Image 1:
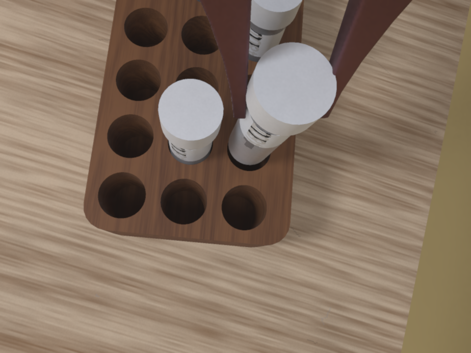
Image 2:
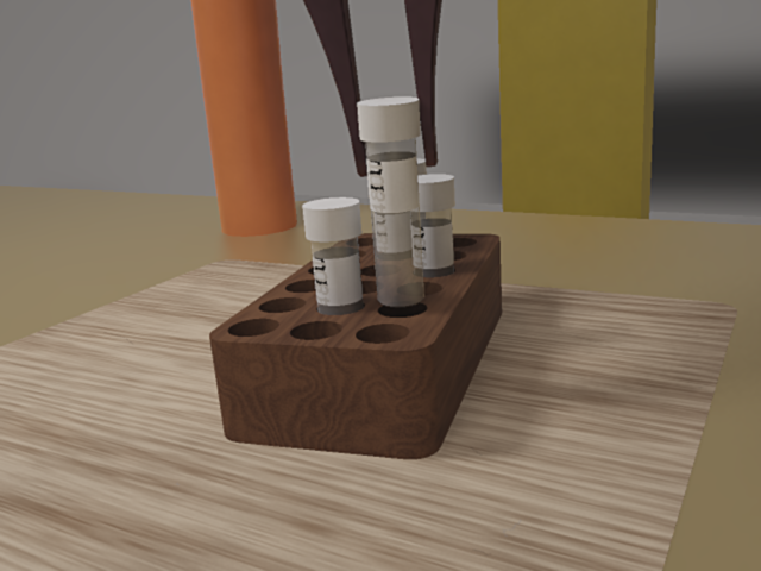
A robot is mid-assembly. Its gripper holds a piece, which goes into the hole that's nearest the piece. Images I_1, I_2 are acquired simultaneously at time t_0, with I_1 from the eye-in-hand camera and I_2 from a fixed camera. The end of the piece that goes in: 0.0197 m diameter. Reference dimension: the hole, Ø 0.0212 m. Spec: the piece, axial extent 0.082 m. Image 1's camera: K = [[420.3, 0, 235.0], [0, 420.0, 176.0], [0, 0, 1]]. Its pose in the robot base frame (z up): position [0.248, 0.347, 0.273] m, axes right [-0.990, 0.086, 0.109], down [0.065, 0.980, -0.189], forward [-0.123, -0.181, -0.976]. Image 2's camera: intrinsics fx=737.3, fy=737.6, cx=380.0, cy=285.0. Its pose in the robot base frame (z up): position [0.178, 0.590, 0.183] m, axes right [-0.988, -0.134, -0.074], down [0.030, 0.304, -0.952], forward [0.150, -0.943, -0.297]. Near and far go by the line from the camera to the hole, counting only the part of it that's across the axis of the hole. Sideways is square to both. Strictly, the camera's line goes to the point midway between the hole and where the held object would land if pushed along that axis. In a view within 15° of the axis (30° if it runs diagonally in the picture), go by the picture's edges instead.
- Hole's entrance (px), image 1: (249, 149)
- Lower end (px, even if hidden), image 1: (249, 144)
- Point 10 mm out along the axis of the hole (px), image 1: (252, 143)
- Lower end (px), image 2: (401, 299)
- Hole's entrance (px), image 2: (402, 309)
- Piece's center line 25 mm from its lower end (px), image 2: (397, 243)
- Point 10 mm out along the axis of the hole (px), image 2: (400, 286)
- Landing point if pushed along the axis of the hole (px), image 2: (401, 308)
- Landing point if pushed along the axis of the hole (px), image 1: (247, 146)

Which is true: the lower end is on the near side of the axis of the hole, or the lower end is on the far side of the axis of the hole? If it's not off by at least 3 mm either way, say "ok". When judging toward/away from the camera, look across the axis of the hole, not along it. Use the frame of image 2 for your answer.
ok

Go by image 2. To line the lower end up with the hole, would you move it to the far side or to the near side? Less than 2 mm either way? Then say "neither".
neither

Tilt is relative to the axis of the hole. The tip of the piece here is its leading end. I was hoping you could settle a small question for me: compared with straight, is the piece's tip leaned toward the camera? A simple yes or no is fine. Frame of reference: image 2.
No

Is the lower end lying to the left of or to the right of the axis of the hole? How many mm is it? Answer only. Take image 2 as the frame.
0 mm

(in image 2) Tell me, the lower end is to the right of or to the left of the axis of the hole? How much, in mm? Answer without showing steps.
0 mm

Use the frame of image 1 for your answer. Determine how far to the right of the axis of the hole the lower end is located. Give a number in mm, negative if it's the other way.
-1

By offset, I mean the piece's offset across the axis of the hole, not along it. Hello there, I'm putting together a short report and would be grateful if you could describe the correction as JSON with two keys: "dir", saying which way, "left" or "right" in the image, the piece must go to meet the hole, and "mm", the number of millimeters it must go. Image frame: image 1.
{"dir": "right", "mm": 1}
